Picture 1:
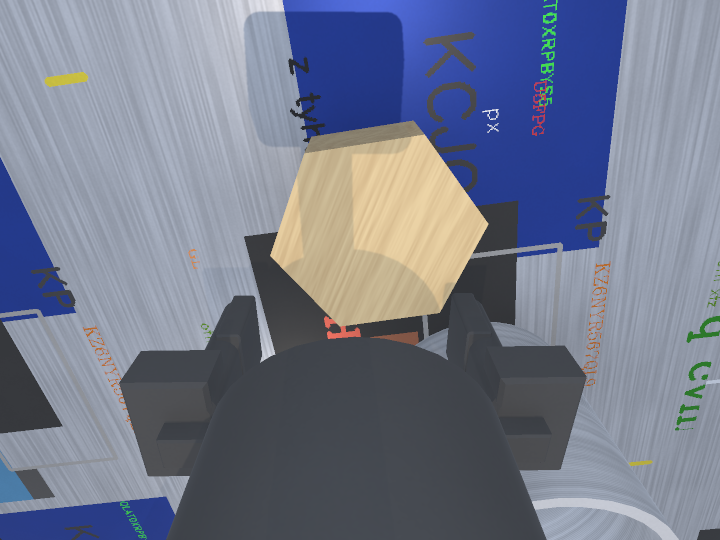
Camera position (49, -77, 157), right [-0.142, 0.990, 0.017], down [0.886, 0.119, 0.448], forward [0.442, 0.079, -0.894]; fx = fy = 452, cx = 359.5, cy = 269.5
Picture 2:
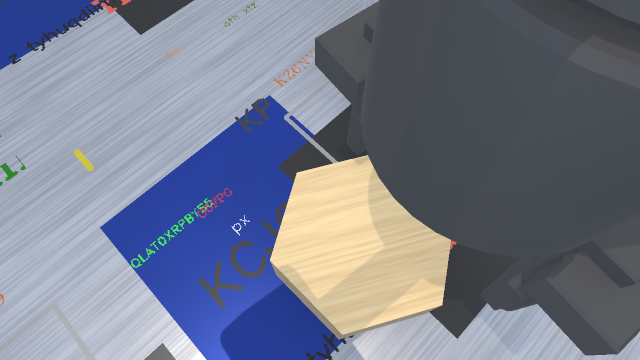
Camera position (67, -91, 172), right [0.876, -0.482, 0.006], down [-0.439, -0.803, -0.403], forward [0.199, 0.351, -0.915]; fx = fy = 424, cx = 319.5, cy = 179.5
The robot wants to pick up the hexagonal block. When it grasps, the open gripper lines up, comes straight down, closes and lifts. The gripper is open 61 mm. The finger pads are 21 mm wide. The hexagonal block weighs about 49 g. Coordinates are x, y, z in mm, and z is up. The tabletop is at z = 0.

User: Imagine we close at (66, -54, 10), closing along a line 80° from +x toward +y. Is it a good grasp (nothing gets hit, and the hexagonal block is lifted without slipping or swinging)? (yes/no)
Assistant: no
